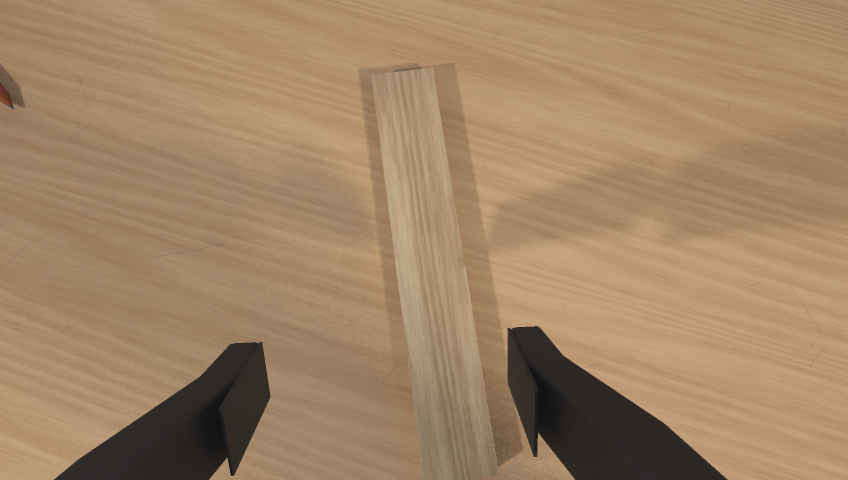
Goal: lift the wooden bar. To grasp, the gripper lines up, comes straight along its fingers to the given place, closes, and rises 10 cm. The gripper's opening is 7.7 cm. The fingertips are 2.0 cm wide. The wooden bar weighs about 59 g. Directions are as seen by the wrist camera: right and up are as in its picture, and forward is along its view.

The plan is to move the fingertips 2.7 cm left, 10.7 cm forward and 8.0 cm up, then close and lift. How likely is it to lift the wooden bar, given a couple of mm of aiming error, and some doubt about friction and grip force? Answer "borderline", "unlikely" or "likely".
unlikely

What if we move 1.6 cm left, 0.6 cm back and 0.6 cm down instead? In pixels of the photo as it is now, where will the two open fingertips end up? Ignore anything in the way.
(209, 395) and (460, 380)

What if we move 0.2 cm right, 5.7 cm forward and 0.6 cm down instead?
(313, 347) and (488, 337)

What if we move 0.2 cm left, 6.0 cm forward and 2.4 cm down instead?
(306, 385) and (479, 375)

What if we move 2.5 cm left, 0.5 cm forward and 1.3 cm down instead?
(195, 404) and (429, 390)

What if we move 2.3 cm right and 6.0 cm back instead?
(281, 453) and (675, 429)

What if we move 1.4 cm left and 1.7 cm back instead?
(198, 386) and (469, 370)

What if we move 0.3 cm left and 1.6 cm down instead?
(256, 421) and (496, 406)

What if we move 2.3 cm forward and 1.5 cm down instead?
(287, 394) and (496, 382)
